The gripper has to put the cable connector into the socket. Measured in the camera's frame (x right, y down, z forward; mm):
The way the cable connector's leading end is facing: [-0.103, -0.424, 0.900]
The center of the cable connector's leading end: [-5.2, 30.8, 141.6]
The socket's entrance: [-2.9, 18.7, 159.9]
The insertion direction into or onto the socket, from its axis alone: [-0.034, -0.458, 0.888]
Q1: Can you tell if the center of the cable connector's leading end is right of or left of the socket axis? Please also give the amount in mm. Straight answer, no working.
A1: left, 3.0 mm

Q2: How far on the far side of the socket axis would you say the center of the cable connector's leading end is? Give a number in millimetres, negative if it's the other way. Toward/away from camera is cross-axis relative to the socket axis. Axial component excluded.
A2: 2.4

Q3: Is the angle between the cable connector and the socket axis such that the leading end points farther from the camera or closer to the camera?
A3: farther

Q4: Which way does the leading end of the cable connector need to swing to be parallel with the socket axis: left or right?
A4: right
